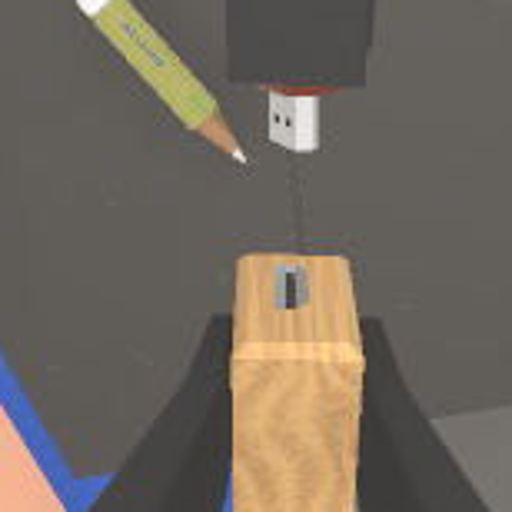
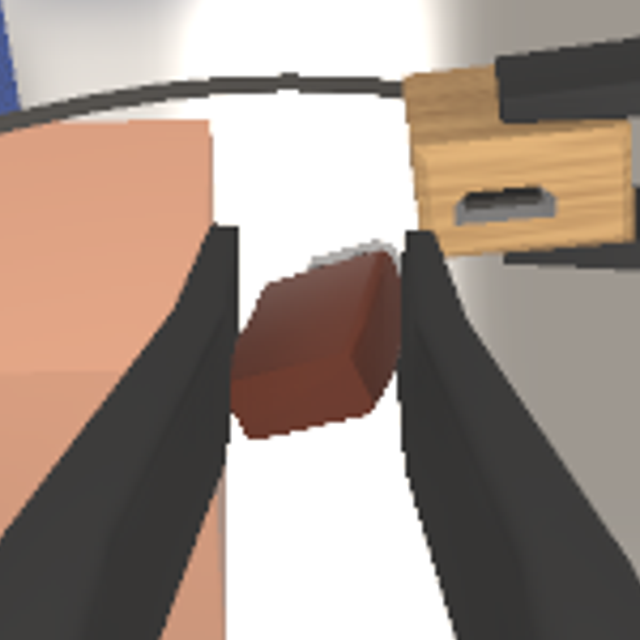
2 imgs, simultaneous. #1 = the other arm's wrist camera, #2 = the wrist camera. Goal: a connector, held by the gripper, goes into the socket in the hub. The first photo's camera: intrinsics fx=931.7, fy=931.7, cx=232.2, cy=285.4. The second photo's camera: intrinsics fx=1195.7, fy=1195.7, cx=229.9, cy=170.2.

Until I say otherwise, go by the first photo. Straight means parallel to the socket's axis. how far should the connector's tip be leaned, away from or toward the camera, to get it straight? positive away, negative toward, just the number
+11°
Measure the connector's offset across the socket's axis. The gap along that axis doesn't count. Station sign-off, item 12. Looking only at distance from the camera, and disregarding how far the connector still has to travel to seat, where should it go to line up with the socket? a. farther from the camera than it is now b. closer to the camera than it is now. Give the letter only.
b
